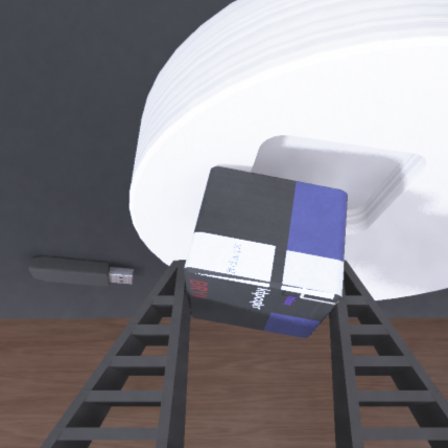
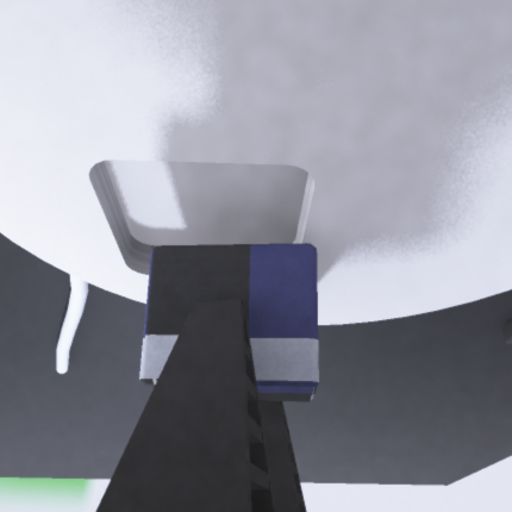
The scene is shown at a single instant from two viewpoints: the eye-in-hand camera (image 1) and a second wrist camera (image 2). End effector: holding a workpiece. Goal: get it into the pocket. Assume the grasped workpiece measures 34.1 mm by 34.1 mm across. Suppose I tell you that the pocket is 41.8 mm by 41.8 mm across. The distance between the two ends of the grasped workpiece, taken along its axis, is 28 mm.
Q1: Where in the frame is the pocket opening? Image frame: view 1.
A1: (322, 193)
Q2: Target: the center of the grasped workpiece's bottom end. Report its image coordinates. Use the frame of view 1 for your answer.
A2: (271, 212)
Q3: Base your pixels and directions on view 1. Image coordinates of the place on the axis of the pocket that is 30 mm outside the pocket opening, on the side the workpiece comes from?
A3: (331, 300)
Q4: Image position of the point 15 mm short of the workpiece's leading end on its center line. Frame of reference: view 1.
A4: (263, 260)
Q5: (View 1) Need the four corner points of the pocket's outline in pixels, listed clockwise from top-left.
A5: (264, 131), (436, 156), (360, 235), (233, 222)
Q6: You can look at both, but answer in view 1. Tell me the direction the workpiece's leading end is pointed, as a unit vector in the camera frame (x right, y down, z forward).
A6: [0.15, -0.86, 0.48]
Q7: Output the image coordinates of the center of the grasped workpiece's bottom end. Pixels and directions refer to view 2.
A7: (240, 272)
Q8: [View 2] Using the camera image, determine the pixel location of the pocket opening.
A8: (206, 230)
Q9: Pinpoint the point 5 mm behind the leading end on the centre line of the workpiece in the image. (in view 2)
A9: (240, 292)
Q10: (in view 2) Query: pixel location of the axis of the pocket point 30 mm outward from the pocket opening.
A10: (196, 364)
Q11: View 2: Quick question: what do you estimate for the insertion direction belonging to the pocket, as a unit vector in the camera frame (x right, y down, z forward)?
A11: [0.03, -0.90, 0.43]
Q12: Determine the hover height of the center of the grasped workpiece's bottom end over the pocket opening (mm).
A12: 3
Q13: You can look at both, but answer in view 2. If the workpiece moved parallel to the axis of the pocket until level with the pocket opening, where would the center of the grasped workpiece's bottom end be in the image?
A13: (241, 261)
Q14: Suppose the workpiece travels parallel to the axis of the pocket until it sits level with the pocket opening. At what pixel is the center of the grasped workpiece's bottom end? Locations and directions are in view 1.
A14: (271, 203)
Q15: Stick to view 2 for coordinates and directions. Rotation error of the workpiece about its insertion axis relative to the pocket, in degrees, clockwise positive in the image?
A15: -6
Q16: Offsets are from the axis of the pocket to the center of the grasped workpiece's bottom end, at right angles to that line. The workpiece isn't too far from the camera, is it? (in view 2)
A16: Yes, it is.
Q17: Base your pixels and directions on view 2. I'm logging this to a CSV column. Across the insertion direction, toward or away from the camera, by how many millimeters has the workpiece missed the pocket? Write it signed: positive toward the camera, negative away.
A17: -12
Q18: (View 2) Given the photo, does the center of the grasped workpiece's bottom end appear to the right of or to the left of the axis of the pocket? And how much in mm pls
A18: 8 mm right
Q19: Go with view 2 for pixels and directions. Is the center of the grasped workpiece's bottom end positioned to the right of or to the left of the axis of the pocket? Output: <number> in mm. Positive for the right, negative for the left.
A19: 8
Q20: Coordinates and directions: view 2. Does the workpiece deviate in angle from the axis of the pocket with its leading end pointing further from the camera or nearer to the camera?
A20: Nearer
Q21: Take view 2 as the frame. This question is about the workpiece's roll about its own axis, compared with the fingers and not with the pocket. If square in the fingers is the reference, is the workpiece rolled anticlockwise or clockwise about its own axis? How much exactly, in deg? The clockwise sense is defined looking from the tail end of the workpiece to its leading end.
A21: 6° clockwise
